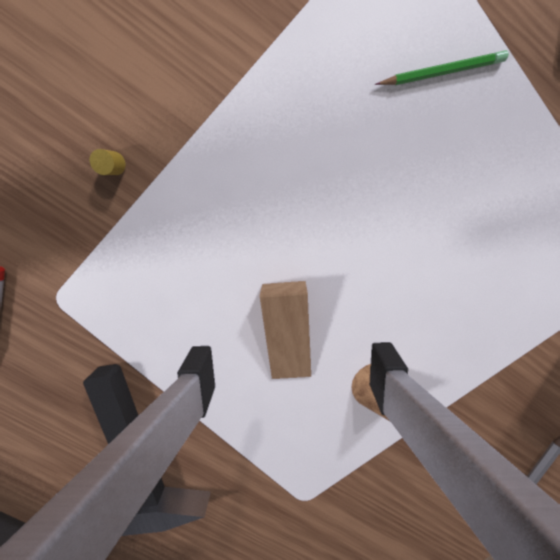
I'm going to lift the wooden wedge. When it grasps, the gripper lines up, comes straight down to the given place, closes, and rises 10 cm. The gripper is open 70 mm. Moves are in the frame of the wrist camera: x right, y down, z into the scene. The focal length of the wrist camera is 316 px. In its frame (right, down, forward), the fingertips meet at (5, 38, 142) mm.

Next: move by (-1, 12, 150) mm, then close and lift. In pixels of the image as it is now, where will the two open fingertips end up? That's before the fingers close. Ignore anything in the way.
(246, 335) and (322, 334)

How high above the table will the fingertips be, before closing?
13 mm

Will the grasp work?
Yes
